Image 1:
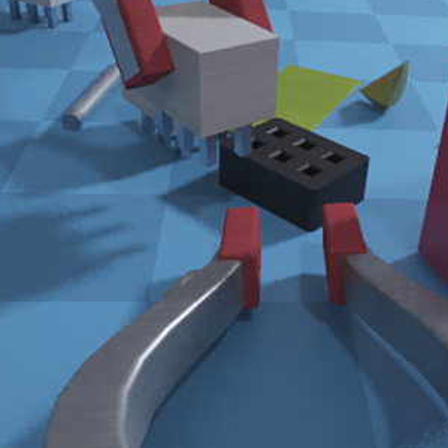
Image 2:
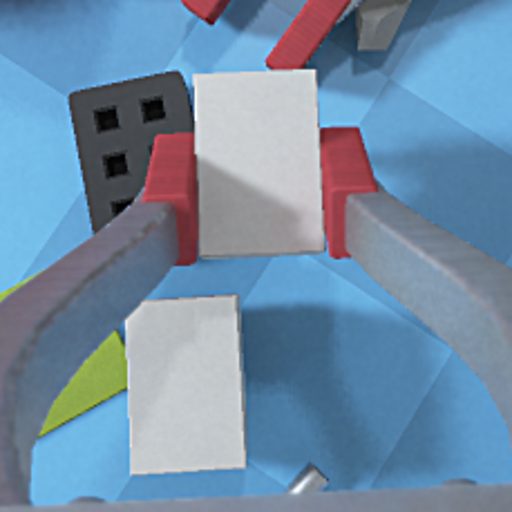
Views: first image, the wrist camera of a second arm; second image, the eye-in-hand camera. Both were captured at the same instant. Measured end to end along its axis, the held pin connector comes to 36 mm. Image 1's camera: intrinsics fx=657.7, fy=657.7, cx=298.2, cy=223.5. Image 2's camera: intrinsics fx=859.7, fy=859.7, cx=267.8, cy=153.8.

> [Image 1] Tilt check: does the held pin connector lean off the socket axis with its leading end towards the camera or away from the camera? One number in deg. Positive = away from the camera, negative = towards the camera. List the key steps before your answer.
Leading end at (203, 142)
30 mm back along its center line: (201, 45)
If it were straight, that would be at (201, 45)
The difference has a component of 0.0 px towards the camera
At about 1.27 px/mm, that's 0.0 / 1.27 = 0.0 mm
Its rear end leans asin(0.0 / 30) = 0° that way
Answer: 0

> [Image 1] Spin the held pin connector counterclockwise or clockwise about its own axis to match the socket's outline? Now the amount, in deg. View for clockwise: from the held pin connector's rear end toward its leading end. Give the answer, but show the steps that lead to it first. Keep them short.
Across its leading end, its midline runs from (180, 148) to (224, 135)
Matched to the socket, that would run from (183, 150) to (221, 134)
So it's rolled about 10° clockwise
Answer: 10° counterclockwise

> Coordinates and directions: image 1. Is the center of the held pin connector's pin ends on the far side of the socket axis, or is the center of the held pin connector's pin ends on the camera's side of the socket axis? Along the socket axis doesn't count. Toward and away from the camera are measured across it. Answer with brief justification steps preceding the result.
Leading end at (203, 142), socket at (293, 150)
Gap along the axis ≈ 8.0 mm
Pushed straight in, it lands at (203, 165)
Its miss has a component of 18.2 px towards the camera
Scale that way ≈ 1.52 px/mm
Offset = 18.2 / 1.52 = 12.0 mm
Answer: Camera's side

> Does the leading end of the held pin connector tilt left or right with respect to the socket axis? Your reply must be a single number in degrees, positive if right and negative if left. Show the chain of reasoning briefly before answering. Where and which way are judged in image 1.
Leading end at (203, 142)
30 mm back along its center line: (201, 45)
If it were straight, that would be at (201, 45)
The difference has a component of 0.0 px left
At about 3.66 px/mm, that's 0.0 / 3.66 = 0.0 mm
Its rear end leans asin(0.0 / 30) = 0° that way
Answer: 0
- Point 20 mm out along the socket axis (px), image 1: (297, 92)
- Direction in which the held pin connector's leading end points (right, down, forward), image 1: [-0.07, 0.82, 0.56]
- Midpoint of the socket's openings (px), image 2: (139, 160)
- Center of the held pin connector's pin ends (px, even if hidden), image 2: (259, 181)
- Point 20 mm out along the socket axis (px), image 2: (127, 148)
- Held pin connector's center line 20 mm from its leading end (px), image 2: (259, 171)
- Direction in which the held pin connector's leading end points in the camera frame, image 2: [0.00, 0.14, 0.99]
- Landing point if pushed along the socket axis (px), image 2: (259, 185)
